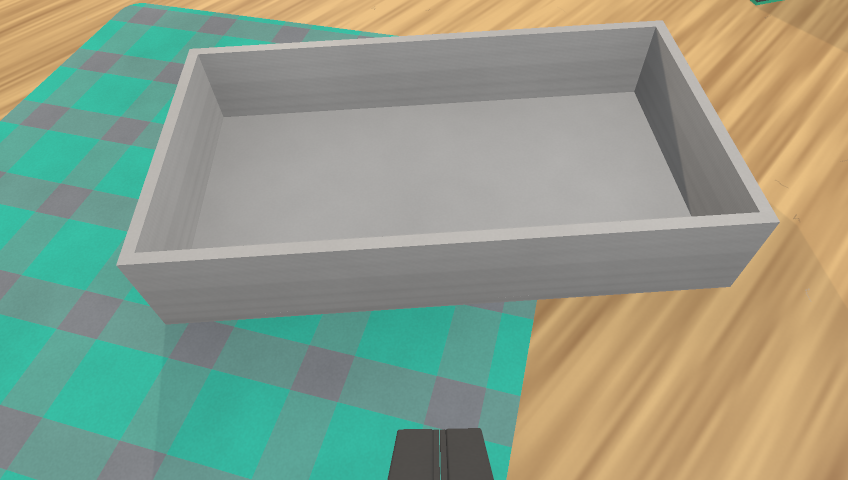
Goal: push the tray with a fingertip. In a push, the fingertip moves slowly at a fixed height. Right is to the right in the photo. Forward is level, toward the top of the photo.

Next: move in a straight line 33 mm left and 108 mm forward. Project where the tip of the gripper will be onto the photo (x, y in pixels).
(342, 149)

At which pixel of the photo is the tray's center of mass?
(437, 170)

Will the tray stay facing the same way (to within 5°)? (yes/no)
no
